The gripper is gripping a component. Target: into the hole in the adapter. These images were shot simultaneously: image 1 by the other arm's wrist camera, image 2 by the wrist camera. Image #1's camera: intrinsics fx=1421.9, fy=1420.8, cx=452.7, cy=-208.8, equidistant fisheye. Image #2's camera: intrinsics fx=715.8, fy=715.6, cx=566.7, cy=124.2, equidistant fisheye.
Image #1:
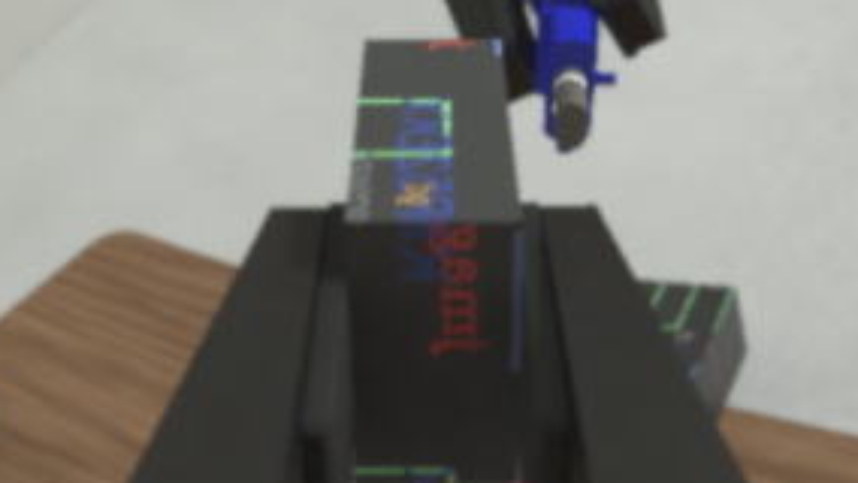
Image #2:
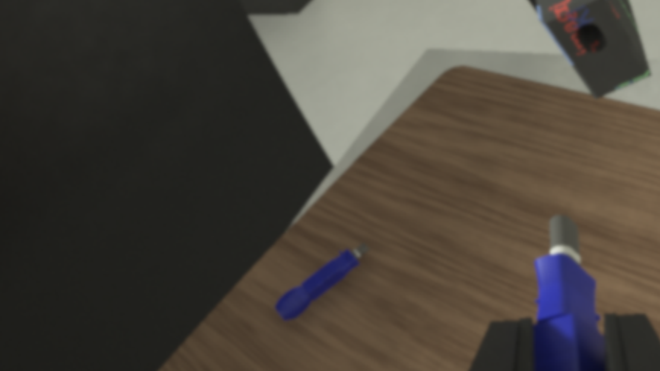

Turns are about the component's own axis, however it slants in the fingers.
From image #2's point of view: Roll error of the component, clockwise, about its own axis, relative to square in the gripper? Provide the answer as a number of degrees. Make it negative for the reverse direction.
-26.9
